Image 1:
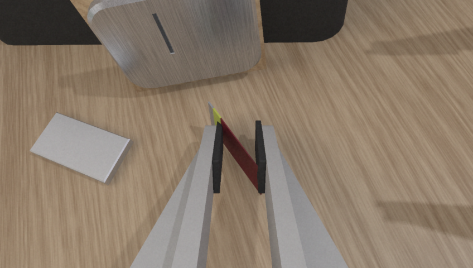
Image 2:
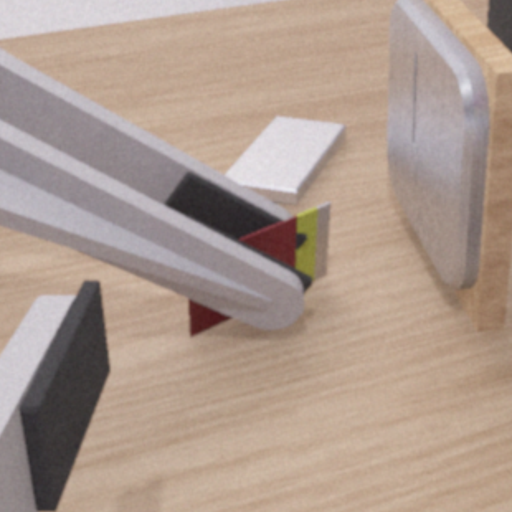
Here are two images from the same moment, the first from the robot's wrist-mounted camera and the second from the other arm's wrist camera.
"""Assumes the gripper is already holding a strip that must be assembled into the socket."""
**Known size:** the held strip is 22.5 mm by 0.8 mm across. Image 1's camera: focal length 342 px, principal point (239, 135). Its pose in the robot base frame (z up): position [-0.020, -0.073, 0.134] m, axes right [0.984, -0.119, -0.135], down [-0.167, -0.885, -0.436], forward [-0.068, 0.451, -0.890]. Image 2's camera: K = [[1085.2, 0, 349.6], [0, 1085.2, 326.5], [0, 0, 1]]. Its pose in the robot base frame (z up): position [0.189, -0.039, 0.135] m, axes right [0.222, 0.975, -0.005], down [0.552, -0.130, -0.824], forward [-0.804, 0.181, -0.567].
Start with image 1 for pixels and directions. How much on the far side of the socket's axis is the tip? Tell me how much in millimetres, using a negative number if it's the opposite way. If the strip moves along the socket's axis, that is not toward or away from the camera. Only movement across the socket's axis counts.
26.0

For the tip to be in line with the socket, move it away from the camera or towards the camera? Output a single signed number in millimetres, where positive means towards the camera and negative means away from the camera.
26.0

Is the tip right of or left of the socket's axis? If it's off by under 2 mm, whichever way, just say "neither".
right

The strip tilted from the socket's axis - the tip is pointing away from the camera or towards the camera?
away

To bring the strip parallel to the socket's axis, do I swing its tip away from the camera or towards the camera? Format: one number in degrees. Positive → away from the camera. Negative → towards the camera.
-5

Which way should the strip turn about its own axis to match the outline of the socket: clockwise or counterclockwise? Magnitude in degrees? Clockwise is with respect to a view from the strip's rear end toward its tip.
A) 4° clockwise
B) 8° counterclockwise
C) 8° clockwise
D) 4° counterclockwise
B

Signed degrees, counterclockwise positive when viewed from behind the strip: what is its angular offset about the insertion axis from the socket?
-8

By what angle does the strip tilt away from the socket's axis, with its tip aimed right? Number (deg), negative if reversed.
-26

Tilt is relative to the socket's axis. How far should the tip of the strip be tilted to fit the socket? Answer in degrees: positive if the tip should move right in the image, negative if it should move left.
+26°
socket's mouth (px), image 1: (163, 35)
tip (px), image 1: (210, 115)
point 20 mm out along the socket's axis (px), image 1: (164, 73)
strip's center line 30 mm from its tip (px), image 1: (247, 165)
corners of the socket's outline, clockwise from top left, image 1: (151, 14), (155, 13), (174, 53), (170, 53)
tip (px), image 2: (327, 239)
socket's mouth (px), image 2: (414, 100)
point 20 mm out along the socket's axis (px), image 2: (335, 108)
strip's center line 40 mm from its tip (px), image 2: (192, 299)
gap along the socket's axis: 24.8 mm
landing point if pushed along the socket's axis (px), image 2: (423, 228)
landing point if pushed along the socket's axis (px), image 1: (206, 72)

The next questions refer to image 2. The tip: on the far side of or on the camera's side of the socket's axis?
far side
